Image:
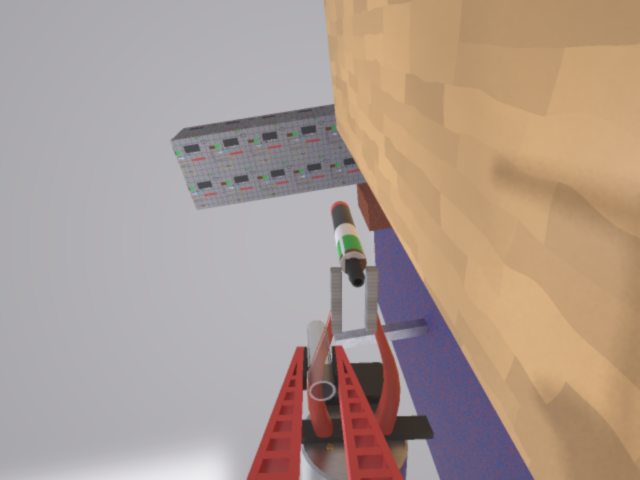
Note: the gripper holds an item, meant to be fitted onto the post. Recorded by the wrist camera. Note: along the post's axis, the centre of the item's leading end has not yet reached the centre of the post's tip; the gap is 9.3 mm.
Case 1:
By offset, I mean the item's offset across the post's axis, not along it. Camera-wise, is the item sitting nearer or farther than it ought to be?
farther
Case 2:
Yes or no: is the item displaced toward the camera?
No
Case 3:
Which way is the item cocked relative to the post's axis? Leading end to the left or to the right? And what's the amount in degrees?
left, 2.8 degrees
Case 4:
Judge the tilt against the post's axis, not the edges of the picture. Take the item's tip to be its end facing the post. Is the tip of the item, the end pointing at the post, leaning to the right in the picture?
No
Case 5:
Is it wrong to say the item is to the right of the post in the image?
Yes
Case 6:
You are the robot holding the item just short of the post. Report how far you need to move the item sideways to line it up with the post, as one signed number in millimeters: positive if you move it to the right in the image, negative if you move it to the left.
+26.8 mm
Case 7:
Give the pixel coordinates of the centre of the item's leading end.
(316, 328)
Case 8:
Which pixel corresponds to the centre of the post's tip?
(357, 281)
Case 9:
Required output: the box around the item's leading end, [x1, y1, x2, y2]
[305, 320, 326, 337]
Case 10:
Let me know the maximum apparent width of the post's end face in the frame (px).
13 px
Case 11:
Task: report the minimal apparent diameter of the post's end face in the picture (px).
11 px
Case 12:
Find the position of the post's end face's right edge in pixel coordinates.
(364, 281)
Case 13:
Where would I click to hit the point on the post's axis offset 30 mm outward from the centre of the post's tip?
(366, 314)
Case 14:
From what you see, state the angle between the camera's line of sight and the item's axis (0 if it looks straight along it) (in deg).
38.9 degrees
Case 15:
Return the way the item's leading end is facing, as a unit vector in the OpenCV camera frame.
[-0.07, -0.40, 0.92]
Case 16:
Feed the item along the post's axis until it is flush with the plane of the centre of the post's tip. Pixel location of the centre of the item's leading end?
(316, 318)
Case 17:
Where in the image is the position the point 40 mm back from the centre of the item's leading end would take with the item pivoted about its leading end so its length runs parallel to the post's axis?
(317, 386)
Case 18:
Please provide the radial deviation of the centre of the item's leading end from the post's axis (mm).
34.6 mm
